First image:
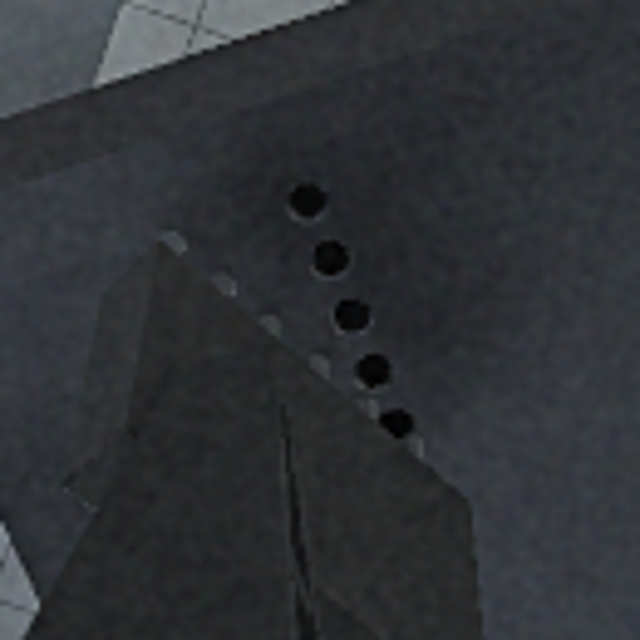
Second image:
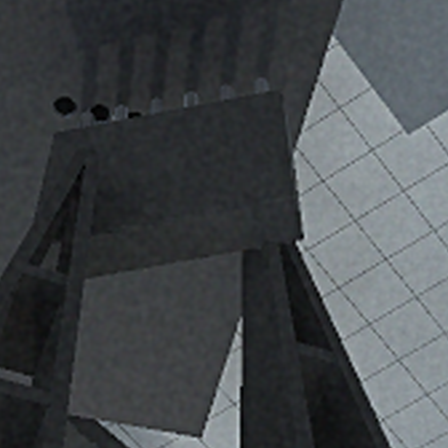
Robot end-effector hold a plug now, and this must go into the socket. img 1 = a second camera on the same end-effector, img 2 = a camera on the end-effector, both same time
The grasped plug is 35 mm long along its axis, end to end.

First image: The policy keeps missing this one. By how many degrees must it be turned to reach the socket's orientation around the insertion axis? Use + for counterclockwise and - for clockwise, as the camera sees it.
-27°
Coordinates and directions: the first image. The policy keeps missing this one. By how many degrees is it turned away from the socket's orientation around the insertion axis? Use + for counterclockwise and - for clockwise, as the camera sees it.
27°
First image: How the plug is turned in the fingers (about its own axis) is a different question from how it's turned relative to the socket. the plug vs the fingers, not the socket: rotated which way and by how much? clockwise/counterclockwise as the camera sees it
counterclockwise, 31°
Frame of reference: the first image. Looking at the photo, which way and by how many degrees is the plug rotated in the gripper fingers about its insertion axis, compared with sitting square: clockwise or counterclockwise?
counterclockwise, 31°
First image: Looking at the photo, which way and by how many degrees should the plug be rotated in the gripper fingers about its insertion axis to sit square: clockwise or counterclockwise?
clockwise, 31°
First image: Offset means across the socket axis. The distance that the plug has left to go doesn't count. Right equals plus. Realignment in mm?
5 mm
